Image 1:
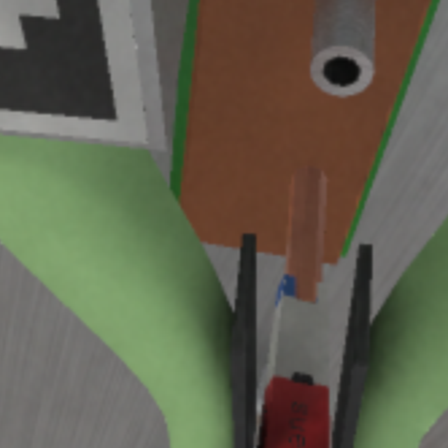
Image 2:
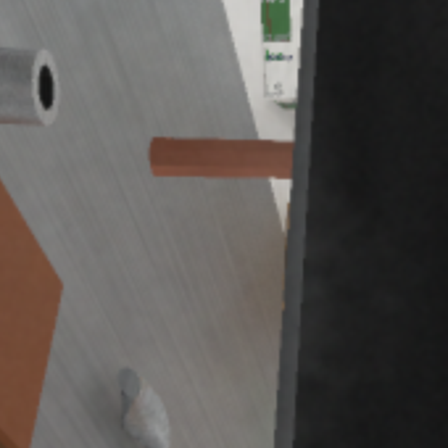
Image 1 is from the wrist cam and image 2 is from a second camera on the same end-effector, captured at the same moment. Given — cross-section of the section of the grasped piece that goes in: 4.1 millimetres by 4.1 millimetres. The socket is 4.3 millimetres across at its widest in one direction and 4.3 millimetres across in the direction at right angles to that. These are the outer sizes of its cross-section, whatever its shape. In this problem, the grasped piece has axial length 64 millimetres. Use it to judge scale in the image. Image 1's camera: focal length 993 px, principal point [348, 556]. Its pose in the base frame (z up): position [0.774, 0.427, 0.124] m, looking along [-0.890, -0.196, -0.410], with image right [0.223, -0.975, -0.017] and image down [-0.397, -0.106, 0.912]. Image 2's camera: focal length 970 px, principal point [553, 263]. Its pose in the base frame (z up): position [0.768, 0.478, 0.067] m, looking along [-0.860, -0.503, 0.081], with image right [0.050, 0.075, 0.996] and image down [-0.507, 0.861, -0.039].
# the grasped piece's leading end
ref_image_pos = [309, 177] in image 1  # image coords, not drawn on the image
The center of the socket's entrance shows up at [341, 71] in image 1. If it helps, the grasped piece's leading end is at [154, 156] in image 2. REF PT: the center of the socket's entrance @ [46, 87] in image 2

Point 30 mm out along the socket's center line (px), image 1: [330, 293]
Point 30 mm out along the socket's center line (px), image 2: [358, 97]
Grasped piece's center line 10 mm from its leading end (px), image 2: [252, 158]
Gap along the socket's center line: 8.5 mm
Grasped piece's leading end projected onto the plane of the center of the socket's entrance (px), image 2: [67, 154]
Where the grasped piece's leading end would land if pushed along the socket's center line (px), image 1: [312, 120]

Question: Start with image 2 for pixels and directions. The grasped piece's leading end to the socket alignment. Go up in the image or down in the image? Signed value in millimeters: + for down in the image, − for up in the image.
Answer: -6.7

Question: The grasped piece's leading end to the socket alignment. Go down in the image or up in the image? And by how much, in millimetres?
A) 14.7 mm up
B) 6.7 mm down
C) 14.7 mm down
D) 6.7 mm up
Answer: D

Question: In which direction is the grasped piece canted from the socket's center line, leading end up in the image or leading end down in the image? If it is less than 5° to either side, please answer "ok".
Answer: ok

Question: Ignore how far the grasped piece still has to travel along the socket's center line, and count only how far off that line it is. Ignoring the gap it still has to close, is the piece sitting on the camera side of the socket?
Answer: No

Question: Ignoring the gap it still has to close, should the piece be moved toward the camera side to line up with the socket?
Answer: Yes
